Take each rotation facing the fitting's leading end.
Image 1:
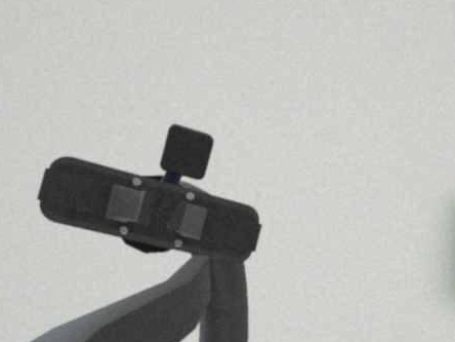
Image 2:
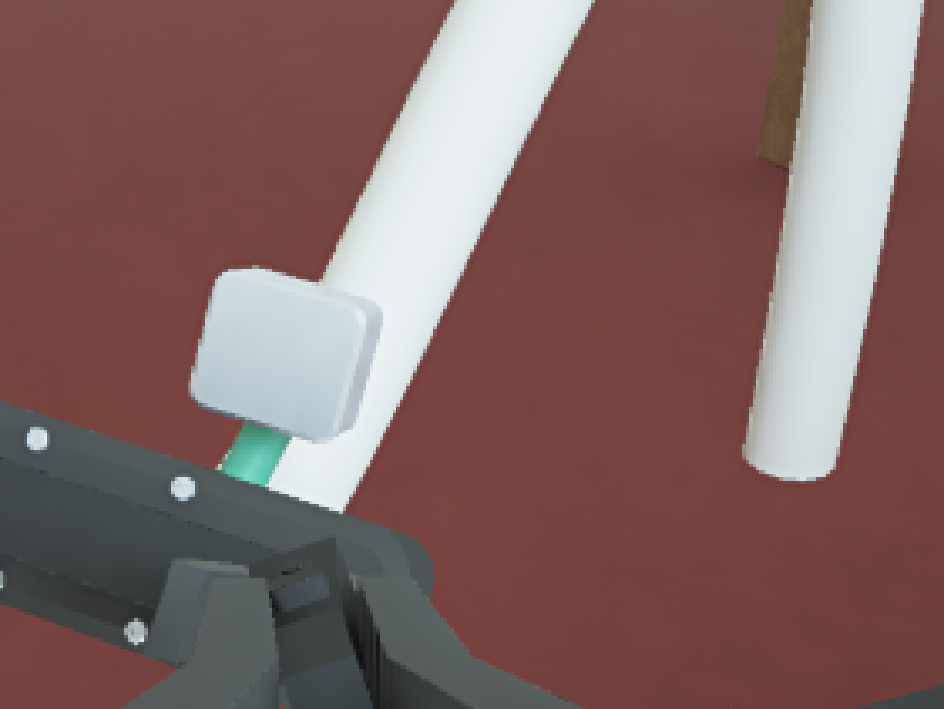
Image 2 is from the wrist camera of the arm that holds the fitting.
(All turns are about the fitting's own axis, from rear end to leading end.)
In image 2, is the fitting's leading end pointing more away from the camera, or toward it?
Away
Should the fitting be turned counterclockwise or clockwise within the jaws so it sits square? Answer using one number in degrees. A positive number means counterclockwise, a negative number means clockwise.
+19
